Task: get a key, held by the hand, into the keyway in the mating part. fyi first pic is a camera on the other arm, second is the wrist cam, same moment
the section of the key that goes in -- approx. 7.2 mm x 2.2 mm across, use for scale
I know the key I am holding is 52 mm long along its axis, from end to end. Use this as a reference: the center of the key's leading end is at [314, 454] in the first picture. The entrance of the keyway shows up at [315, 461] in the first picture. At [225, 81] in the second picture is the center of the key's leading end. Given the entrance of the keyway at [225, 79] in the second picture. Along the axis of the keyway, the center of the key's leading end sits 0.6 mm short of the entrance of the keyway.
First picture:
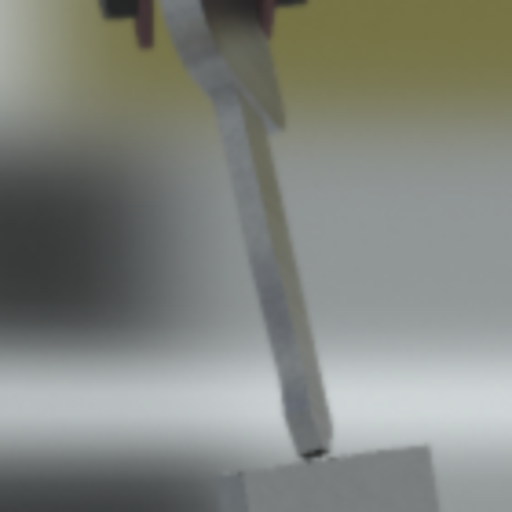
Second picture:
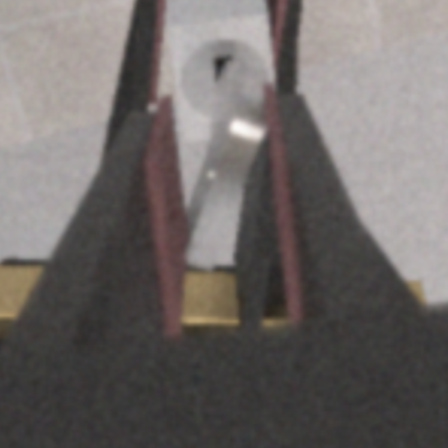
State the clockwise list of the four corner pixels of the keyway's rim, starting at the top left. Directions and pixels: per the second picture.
[212, 57], [231, 55], [237, 102], [218, 104]
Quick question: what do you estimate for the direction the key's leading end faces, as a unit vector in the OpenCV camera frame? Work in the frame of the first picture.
[0.23, 0.96, -0.17]
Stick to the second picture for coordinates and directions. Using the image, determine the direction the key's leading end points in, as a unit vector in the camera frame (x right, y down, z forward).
[-0.07, -0.14, 0.99]
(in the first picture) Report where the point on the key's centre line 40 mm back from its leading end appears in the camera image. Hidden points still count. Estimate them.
[217, 17]
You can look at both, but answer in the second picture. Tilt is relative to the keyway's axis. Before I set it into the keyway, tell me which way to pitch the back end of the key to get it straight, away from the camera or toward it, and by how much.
Away from the camera by 16°
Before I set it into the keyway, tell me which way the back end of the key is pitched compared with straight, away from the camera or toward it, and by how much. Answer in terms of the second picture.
Toward the camera by 16°
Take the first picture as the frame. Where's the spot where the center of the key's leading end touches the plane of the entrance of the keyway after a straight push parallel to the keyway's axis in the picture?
[315, 461]
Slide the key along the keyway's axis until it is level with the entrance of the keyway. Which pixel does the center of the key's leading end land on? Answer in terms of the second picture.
[225, 80]
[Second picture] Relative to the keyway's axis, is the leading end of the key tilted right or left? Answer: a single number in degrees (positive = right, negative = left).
+1
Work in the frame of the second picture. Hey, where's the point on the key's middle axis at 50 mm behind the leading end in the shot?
[225, 186]
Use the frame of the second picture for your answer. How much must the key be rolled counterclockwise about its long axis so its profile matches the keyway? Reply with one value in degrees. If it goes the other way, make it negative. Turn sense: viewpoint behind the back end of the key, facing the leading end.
+26
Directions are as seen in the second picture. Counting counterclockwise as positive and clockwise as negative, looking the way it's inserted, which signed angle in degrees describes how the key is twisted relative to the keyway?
-26°
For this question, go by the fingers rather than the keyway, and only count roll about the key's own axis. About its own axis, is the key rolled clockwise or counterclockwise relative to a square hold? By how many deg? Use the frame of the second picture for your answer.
clockwise, 26°
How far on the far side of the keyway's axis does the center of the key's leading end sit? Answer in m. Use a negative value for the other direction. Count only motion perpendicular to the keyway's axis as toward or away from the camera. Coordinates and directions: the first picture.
0.0000
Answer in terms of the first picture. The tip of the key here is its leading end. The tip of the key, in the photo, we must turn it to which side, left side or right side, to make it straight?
left
